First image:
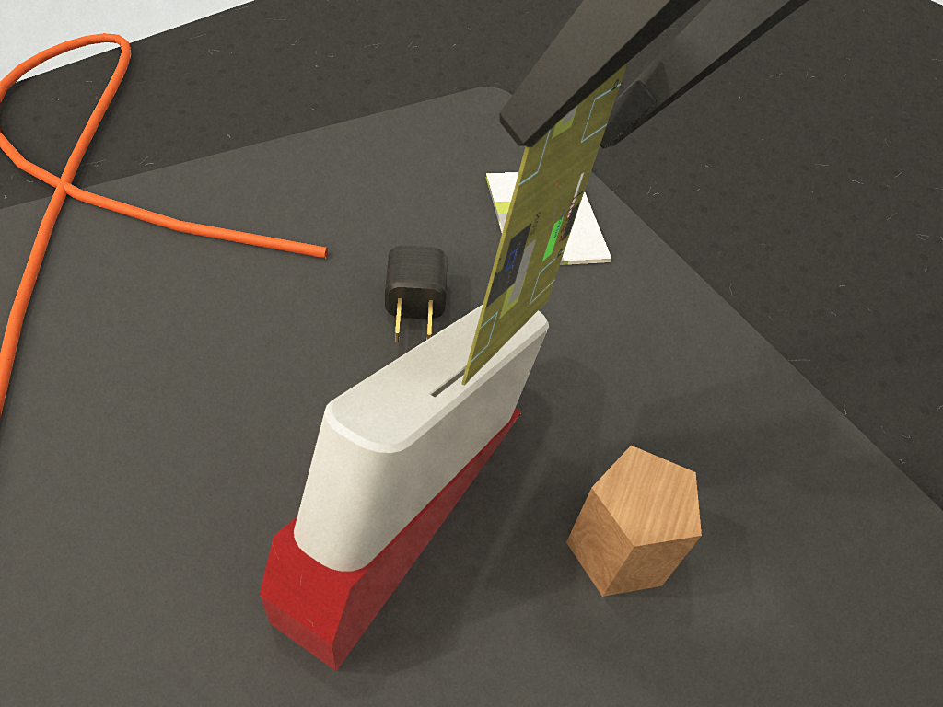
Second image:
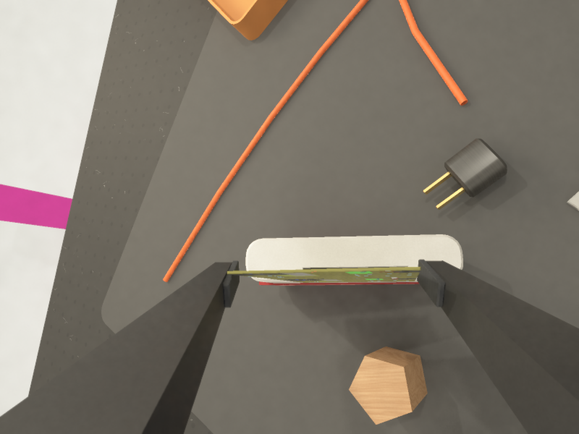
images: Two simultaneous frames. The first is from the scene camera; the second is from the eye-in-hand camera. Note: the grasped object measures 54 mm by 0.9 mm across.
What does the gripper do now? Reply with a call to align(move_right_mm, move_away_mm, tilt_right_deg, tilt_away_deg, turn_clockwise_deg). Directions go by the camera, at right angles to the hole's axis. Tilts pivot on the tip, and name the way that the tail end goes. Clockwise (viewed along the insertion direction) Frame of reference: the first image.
align(-6.6, 1.7, 3, 10, 0)
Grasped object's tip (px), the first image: (508, 339)
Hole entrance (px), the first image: (476, 361)
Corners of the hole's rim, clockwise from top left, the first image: (432, 392), (509, 333), (512, 335), (436, 395)
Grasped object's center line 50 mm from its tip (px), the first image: (555, 186)
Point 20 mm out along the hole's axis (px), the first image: (497, 305)
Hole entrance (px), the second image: (354, 268)
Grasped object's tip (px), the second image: (356, 281)
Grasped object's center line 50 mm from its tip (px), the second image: (339, 276)
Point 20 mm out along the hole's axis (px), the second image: (356, 266)
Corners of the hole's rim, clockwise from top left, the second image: (304, 267), (406, 266), (406, 269), (304, 270)
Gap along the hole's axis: 11.8 mm
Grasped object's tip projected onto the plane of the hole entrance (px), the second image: (355, 281)
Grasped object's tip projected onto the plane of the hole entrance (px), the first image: (495, 371)
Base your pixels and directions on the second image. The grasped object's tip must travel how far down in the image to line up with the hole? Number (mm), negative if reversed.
-6.8
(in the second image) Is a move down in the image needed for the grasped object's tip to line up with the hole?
No
